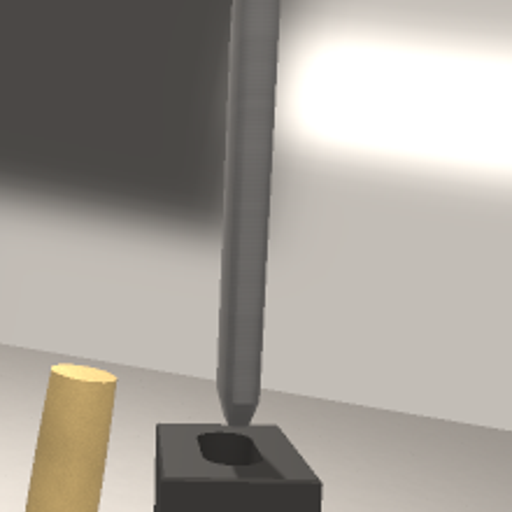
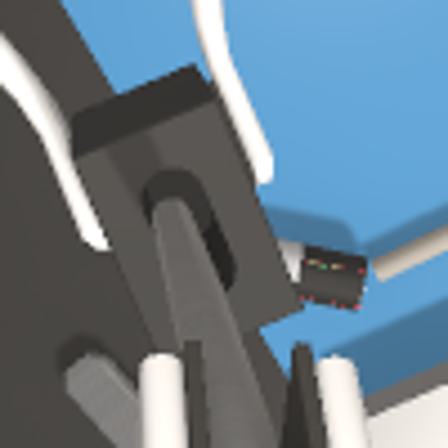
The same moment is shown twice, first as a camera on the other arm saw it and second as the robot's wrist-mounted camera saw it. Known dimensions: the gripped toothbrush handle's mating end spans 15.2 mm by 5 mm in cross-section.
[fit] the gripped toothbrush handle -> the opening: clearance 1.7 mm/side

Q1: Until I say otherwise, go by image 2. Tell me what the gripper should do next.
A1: It's lined up and straight, so slide it straight in.
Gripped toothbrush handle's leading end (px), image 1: (235, 420)
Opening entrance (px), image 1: (228, 447)
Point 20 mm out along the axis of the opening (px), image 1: (234, 310)
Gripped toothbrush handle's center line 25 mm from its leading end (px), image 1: (243, 244)
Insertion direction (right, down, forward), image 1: [-0.02, 0.98, 0.22]
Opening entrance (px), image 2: (188, 235)
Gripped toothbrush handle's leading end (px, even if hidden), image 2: (185, 247)
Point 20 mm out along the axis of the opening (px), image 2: (201, 275)
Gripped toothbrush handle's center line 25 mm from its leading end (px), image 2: (201, 301)
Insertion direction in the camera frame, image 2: [0.00, -0.13, 0.99]
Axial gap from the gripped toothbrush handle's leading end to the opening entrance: 4 mm
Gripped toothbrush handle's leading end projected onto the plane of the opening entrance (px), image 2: (183, 239)
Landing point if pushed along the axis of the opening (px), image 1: (234, 447)
